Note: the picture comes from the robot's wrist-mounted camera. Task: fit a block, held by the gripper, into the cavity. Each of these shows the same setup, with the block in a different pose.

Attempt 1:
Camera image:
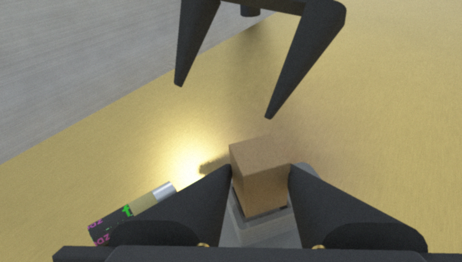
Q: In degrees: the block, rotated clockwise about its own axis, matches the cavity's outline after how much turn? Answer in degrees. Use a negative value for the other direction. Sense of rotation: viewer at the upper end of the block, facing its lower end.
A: 0
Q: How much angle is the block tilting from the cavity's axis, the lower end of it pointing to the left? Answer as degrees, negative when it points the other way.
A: 0
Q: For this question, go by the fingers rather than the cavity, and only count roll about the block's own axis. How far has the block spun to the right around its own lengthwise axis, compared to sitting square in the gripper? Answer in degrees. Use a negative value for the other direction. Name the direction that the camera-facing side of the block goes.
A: 21
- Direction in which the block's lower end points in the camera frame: [0.07, 0.79, 0.61]

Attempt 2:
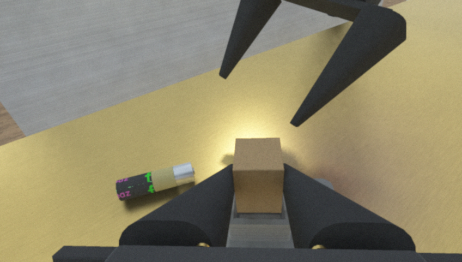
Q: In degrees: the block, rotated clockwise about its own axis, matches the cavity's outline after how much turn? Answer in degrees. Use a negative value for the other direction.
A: 0
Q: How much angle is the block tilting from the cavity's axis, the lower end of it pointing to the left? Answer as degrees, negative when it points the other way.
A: 0
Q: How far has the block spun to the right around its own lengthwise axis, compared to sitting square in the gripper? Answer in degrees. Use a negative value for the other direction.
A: 0
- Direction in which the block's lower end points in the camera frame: [0.07, 0.80, 0.60]

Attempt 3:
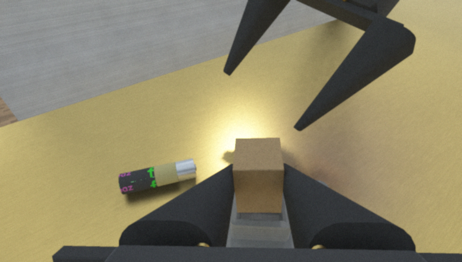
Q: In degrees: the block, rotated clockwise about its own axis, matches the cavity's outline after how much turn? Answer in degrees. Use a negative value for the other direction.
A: 0
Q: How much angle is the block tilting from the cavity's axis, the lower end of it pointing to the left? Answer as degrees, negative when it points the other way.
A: -5
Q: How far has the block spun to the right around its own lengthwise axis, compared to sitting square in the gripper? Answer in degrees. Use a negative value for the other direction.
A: 0
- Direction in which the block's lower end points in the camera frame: [0.07, 0.80, 0.60]

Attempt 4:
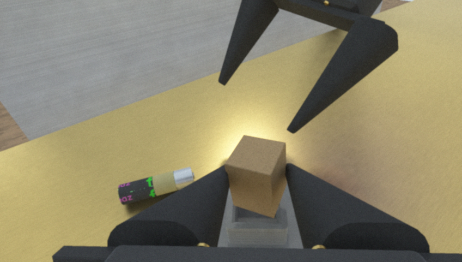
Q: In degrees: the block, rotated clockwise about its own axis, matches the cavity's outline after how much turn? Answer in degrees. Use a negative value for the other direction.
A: -22
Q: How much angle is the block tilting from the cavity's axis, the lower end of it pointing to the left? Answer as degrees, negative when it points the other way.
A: -4
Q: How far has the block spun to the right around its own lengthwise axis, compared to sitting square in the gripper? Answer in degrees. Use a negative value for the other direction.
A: -22
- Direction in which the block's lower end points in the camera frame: [0.14, 0.79, 0.60]

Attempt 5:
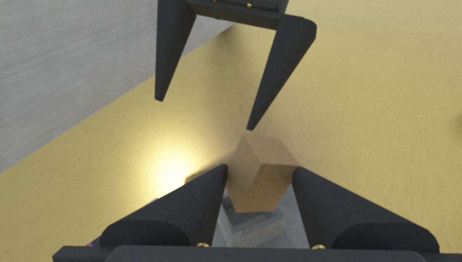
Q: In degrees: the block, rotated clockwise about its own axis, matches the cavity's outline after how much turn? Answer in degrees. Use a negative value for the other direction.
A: -4
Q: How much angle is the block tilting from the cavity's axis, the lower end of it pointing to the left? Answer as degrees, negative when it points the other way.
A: 24
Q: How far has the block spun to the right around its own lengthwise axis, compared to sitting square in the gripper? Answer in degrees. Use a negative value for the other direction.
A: 25
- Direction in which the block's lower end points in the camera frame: [-0.36, 0.82, 0.44]

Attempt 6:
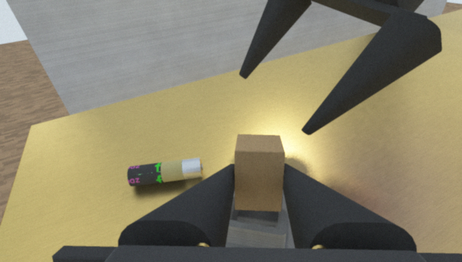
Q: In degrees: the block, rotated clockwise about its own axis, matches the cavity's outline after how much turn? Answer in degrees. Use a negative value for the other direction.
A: 10
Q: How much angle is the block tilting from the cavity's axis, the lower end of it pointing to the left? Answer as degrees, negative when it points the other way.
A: 3
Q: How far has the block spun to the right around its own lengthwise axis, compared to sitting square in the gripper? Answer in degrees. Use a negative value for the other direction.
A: 0
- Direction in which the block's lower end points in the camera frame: [0.00, 0.95, 0.32]

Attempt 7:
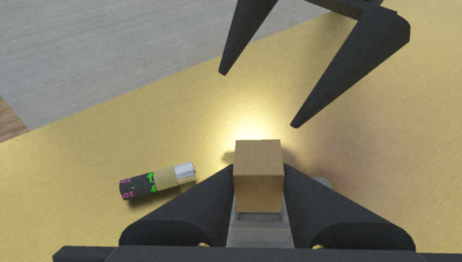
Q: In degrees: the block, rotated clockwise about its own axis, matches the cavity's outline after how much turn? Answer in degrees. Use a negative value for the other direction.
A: 0
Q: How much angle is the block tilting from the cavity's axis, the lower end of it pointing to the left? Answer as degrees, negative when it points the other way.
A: 0
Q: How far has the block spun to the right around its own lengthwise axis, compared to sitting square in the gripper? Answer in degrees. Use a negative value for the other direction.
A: 0
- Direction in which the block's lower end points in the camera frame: [0.07, 0.74, 0.67]
